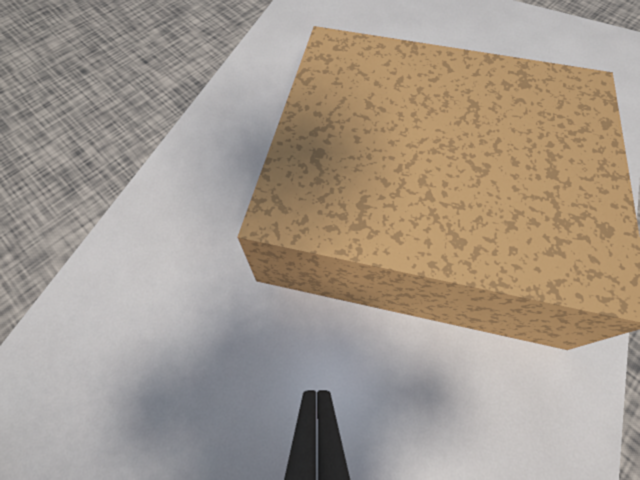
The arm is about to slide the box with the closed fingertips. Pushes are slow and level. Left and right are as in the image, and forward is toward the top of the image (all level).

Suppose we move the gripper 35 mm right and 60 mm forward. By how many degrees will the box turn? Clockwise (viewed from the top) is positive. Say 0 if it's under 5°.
0

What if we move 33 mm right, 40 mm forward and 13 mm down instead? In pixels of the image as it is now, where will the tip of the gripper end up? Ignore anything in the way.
[411, 278]
